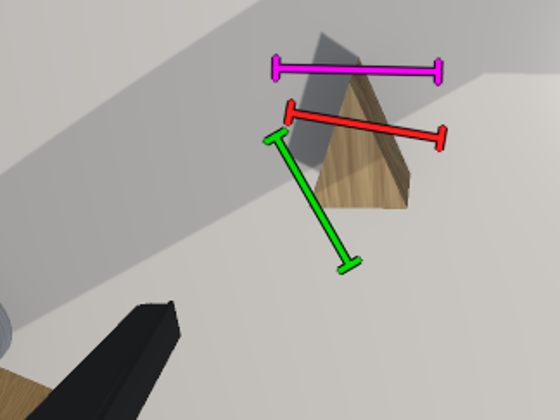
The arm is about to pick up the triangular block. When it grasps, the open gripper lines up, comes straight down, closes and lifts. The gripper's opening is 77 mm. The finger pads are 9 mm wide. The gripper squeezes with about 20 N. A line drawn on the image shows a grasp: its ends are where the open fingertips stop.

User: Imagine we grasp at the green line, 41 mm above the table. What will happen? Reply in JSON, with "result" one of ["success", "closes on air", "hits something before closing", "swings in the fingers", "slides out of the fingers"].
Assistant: {"result": "closes on air"}
